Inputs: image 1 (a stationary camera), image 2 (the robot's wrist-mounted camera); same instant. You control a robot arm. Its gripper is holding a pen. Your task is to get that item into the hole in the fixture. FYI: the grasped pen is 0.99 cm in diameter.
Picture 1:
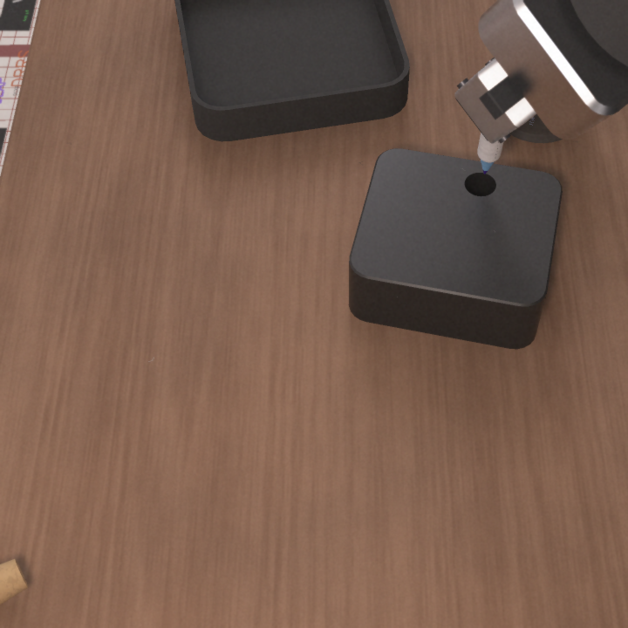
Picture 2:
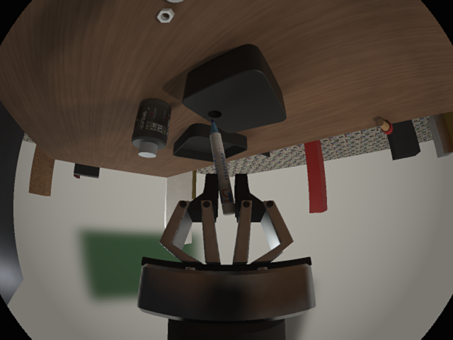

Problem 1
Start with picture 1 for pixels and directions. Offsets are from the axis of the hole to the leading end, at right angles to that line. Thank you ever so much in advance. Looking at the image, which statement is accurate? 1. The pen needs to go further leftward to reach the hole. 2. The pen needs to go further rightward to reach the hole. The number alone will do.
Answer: 1
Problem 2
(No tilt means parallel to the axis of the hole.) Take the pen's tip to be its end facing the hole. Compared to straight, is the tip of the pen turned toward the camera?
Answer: No
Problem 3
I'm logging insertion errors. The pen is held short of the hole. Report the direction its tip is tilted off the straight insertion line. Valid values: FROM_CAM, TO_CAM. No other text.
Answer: FROM_CAM
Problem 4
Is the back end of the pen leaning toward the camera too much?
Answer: Yes
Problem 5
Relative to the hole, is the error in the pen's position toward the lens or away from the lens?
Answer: Away from the lens
